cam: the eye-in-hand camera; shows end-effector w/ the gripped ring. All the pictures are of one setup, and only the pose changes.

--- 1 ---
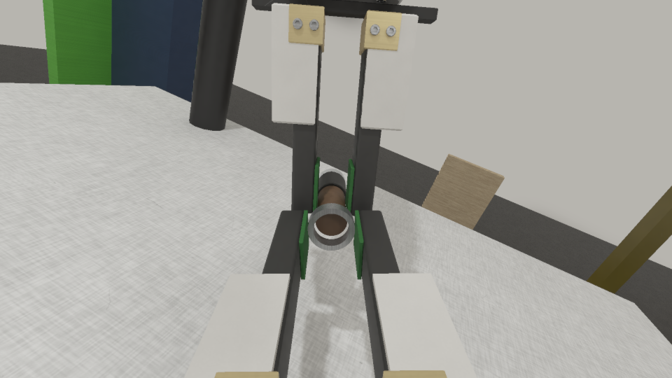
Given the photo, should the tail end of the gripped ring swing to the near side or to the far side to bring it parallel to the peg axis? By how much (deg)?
0°

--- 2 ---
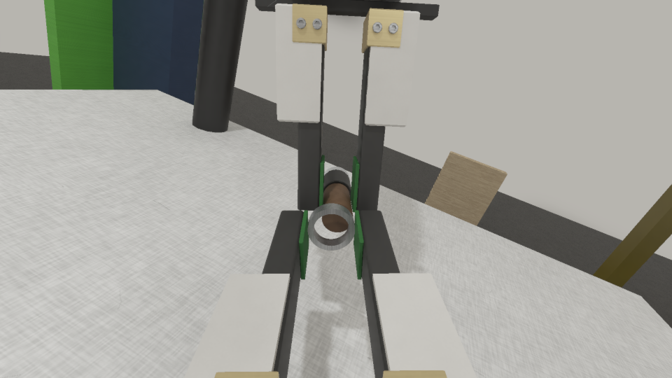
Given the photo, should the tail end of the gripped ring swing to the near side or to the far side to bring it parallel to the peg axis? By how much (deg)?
near side, 1°
